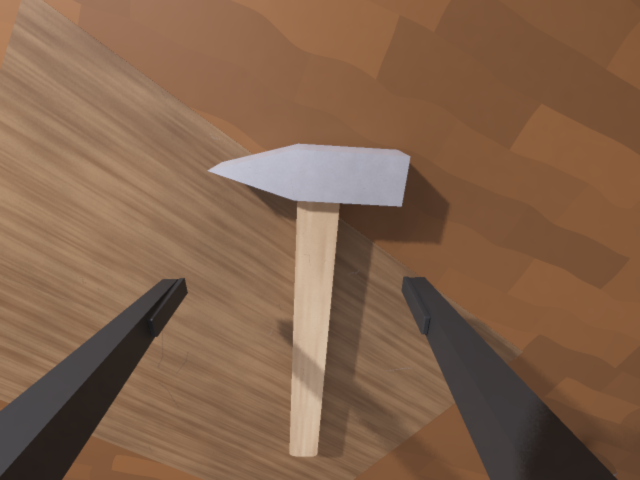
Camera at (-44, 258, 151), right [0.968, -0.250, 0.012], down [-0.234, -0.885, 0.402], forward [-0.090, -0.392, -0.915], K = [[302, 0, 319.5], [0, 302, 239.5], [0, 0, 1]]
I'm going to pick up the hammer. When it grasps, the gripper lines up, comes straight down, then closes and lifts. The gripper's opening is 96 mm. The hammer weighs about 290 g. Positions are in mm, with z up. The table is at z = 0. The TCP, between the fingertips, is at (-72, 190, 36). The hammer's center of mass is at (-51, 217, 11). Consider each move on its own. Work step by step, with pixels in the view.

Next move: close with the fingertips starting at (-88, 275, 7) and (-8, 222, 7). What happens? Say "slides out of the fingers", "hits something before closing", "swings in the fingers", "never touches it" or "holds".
Open fingertips: (207, 93) and (410, 165)
Their height above the table: 7 mm
Way in: clear.
The fingers overlap it by 15 mm from their tips.
They meet a corner or a slope.
That's too steep for friction to hold.
Answer: slides out of the fingers

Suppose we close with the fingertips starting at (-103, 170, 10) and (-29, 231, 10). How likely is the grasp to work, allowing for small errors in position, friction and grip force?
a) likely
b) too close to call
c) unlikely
Open fingertips: (255, 301) and (362, 159)
Their height above the table: 10 mm
Way in: a finger hits the hammer at (375, 164).
Answer: c

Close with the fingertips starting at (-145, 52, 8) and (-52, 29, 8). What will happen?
Open fingertips: (254, 441) and (384, 439)
Their height above the table: 8 mm
Way in: clear.
The fingers overlap it by 9 mm from their tips.
Width at the pads: 19 mm
Once gripped, the pads press on it head-on.
Weight: about 290 g
Center of mass: (323, 200), 184 mm horizontally from the middle of where it's gripped
That's more twist than the pads can resist.
Answer: It swings in the fingers, since they grip too far from its center of mass.

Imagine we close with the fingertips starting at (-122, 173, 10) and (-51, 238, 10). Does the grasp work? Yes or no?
Open fingertips: (222, 304) and (313, 157)
Their height above the table: 10 mm
Way in: a finger hits the hammer at (322, 162).
Answer: No

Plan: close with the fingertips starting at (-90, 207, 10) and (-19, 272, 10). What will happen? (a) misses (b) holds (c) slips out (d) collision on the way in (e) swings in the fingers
Open fingertips: (254, 236) and (366, 52)
Their height above the table: 10 mm
Way in: clear.
The fingers overlap it by 12 mm from their tips.
Width at the pads: 24 mm
Once gripped, the pads press on it about 10° from head-on.
Weight: about 290 g
Center of mass: (323, 200), 20 mm horizontally from the middle of where it's gripped
The pads can hold that.
Answer: b
